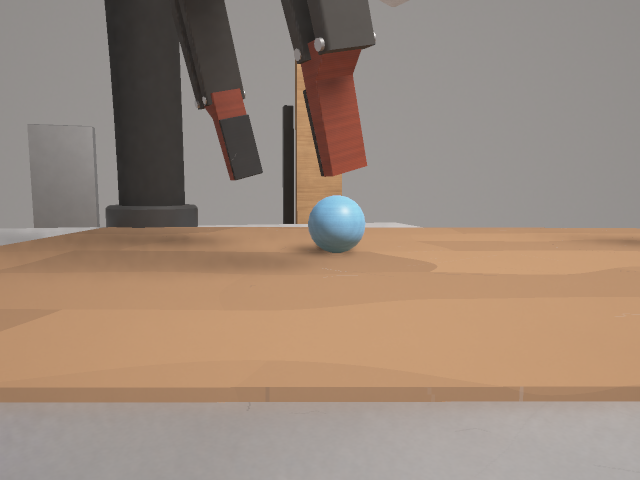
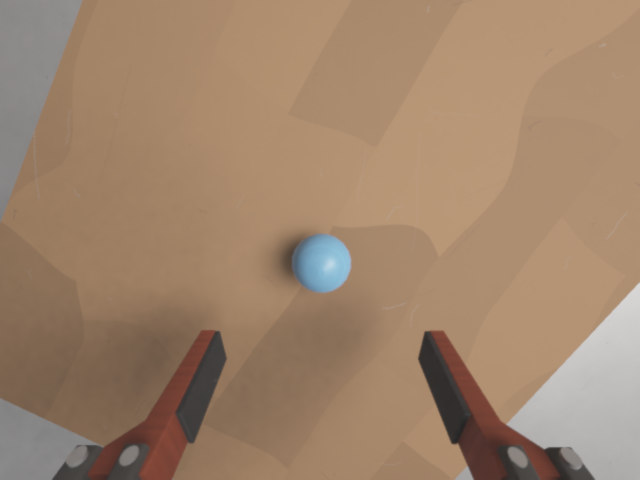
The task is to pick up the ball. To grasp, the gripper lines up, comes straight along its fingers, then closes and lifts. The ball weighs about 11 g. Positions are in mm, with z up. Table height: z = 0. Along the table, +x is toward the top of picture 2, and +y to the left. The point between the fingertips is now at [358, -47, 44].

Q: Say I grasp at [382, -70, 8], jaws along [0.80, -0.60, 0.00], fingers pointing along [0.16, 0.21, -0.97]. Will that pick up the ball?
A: No
